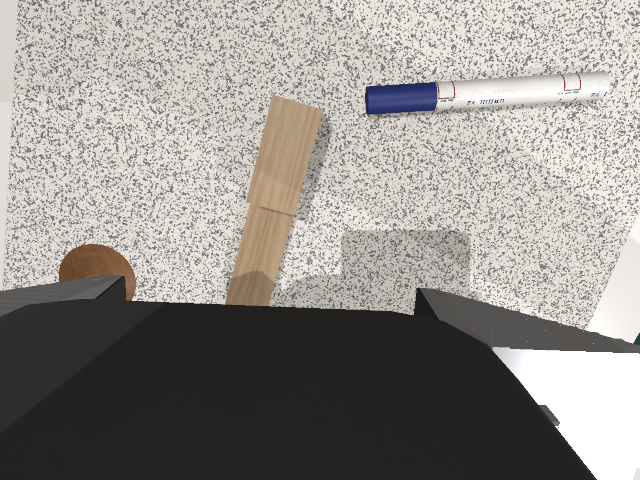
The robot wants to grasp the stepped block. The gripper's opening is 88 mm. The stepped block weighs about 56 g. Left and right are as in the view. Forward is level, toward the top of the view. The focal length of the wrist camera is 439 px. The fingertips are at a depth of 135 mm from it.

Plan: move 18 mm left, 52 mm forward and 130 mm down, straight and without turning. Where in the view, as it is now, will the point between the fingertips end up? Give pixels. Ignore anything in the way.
(258, 125)

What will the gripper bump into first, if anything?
Nothing

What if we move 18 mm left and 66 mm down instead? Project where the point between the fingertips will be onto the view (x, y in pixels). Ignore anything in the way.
(244, 246)

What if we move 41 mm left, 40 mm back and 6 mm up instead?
(144, 429)

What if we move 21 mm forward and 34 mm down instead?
(278, 215)

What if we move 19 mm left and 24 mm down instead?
(226, 278)

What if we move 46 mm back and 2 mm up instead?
(275, 435)

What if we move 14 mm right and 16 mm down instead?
(317, 286)

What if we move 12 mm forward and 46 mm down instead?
(281, 229)

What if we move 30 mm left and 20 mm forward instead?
(166, 243)
